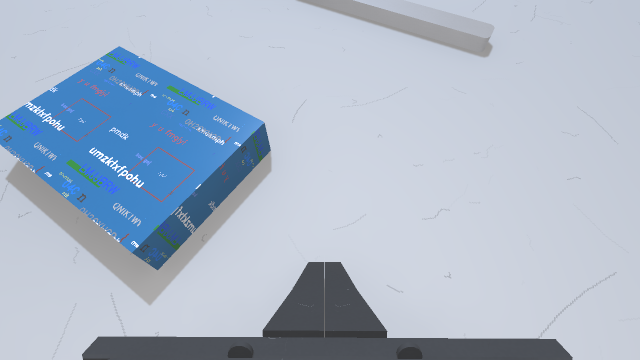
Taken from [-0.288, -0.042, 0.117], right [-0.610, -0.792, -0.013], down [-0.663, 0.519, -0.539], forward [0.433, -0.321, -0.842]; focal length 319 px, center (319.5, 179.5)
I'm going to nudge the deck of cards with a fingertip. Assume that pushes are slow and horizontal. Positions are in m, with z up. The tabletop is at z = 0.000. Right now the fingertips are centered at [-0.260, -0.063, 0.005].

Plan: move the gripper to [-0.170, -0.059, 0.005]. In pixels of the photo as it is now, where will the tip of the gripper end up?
[201, 125]

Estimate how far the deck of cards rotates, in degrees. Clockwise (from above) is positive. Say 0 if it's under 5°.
-23

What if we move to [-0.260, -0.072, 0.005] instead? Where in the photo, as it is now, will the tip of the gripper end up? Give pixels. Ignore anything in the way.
[343, 252]

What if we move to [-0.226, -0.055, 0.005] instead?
[254, 213]

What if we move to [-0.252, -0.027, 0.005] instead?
[224, 314]
